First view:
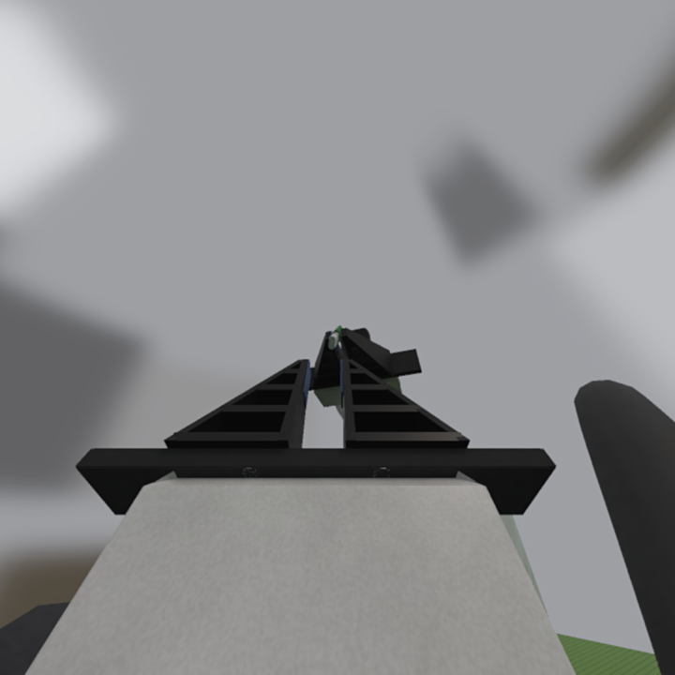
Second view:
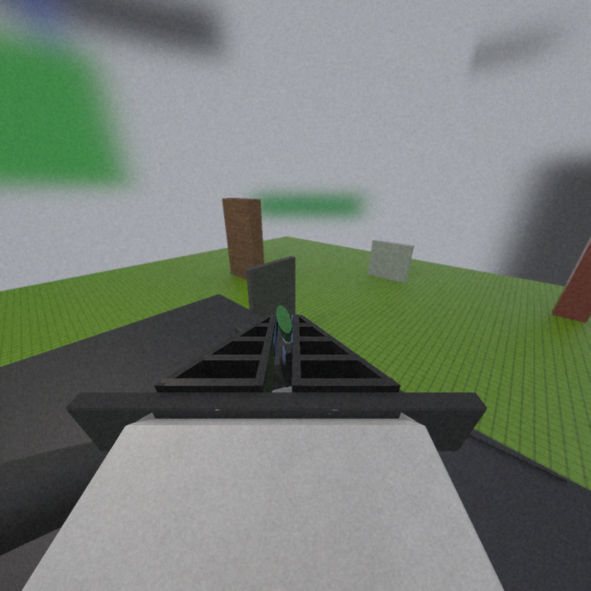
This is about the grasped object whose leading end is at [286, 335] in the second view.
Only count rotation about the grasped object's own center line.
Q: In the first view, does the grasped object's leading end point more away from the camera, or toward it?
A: toward
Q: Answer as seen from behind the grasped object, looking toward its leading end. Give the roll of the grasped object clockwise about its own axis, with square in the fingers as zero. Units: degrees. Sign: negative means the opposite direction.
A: -19
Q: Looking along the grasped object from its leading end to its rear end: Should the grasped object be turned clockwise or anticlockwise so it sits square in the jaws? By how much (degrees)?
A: 19 deg anticlockwise
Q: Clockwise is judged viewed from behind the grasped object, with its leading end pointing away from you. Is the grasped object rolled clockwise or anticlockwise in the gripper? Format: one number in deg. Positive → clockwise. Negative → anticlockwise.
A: -19
